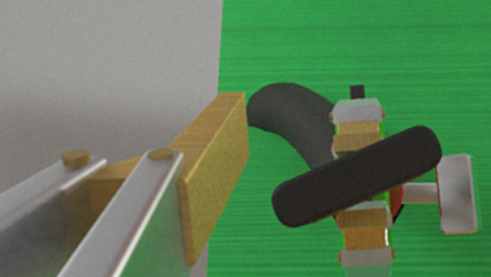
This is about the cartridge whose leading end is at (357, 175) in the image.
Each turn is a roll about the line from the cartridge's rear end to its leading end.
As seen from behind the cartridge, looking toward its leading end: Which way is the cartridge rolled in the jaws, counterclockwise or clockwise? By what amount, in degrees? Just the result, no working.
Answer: Clockwise, 19°
